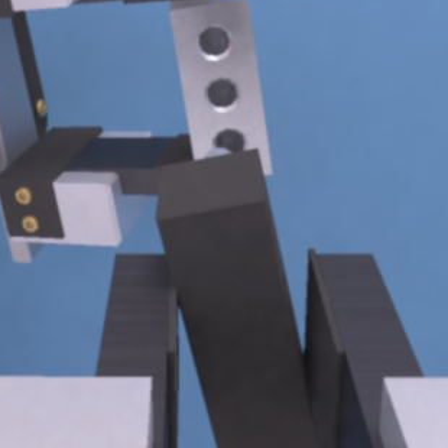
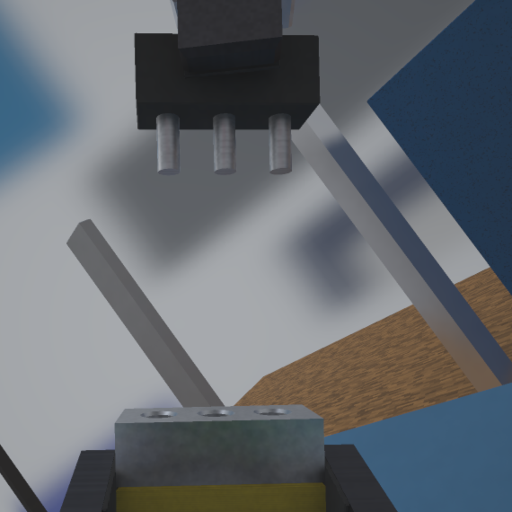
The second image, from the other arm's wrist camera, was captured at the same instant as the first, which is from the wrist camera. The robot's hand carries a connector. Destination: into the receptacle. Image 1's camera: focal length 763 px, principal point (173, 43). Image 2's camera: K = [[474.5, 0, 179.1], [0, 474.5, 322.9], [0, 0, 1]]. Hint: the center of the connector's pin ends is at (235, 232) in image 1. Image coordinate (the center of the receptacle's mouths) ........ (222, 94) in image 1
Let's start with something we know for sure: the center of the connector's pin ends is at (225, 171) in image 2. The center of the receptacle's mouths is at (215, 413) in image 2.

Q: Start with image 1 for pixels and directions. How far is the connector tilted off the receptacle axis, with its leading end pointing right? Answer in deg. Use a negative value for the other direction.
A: 1.0
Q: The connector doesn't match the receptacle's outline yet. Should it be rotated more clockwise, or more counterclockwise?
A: It should be rotated more clockwise.
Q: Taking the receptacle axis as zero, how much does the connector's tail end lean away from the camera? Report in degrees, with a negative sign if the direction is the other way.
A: 0.0
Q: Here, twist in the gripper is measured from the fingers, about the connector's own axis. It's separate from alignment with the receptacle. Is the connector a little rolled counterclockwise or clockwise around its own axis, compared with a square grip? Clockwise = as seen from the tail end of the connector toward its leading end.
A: Counterclockwise
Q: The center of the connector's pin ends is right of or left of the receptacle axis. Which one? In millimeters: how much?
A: Right, 0.3 mm
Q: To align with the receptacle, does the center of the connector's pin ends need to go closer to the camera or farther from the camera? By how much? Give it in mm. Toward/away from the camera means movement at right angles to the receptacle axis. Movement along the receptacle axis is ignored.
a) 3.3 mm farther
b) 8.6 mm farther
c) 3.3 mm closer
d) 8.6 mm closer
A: c
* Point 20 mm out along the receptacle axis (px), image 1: (225, 131)
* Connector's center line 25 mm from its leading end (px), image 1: (242, 339)
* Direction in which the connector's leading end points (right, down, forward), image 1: [0.05, -0.29, 0.96]
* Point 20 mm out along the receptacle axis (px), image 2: (213, 318)
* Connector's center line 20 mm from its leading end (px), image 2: (223, 77)
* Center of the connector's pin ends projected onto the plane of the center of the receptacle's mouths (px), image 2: (231, 412)
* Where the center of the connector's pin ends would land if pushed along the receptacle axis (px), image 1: (224, 108)
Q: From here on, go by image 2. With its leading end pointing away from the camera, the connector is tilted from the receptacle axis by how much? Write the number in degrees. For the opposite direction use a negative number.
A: 1.0
